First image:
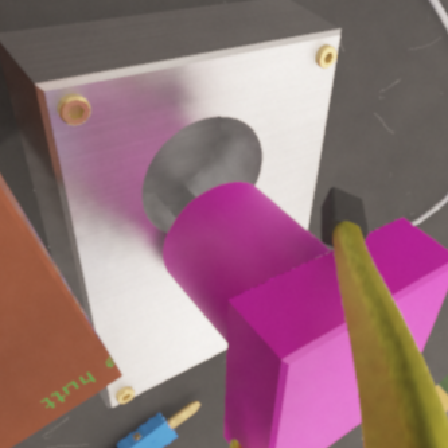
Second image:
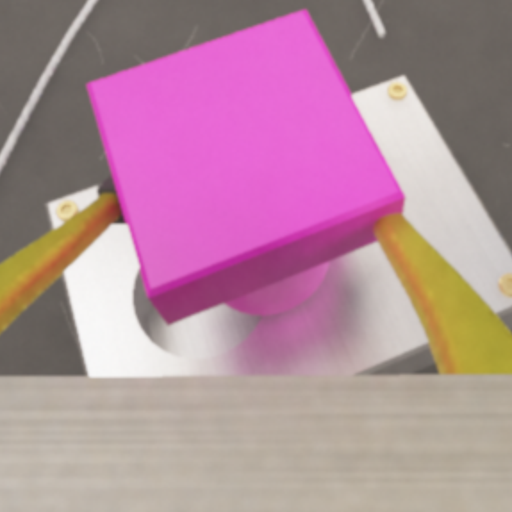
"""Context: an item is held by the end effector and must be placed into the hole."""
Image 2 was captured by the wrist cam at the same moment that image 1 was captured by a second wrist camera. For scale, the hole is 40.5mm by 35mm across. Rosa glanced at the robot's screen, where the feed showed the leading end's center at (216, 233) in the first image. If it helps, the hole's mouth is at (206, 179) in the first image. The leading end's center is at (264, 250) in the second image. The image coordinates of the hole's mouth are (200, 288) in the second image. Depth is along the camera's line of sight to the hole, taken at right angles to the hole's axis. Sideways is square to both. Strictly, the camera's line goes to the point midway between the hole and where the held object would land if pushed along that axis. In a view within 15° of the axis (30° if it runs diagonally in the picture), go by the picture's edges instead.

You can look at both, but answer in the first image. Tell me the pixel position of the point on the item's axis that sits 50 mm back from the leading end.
(335, 354)

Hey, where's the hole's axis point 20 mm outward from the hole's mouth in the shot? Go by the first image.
(250, 223)

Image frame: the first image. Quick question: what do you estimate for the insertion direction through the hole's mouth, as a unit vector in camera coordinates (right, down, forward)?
[-0.61, -0.59, 0.53]

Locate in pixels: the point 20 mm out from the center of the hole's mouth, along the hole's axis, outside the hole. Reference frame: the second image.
(188, 259)

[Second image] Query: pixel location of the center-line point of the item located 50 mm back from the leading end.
(240, 155)

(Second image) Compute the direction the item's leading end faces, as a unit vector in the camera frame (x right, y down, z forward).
[0.06, 0.54, 0.84]

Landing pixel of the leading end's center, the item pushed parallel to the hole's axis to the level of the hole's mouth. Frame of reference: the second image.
(264, 252)

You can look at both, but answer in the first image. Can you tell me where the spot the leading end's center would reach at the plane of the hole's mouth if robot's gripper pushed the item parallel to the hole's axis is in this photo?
(214, 230)

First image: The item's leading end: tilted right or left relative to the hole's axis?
left

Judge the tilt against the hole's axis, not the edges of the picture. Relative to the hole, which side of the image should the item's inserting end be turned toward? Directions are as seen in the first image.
Right

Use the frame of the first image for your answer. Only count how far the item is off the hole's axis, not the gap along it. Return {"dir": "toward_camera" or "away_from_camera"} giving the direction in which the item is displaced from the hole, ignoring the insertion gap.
{"dir": "away_from_camera"}

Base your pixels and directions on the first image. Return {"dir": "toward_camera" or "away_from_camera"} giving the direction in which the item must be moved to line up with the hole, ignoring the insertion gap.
{"dir": "toward_camera"}
